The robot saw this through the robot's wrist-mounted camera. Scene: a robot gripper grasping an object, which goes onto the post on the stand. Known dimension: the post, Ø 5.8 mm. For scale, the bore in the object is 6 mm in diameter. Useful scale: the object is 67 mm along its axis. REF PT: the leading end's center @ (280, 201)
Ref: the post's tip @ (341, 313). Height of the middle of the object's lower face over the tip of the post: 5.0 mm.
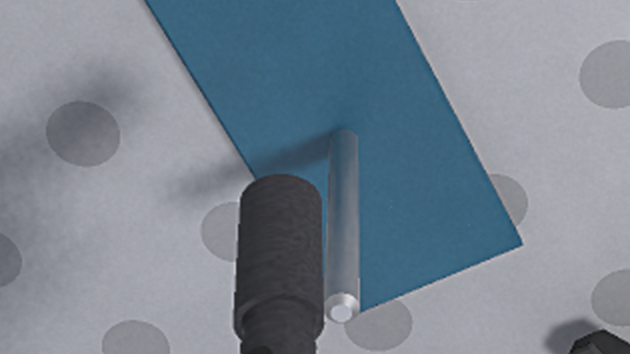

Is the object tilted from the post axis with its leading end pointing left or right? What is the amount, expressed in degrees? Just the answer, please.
Left, 3 deg
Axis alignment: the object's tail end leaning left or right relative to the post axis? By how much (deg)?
Right, 3 deg
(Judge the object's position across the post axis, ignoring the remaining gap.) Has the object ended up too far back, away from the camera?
No
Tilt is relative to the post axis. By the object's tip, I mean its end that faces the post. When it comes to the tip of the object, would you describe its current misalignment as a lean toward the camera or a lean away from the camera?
Toward
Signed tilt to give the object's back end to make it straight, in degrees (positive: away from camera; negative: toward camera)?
-14°
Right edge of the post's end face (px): (351, 313)
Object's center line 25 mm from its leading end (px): (278, 347)
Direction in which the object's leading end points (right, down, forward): [-0.04, -0.59, 0.81]
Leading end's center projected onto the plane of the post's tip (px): (282, 183)
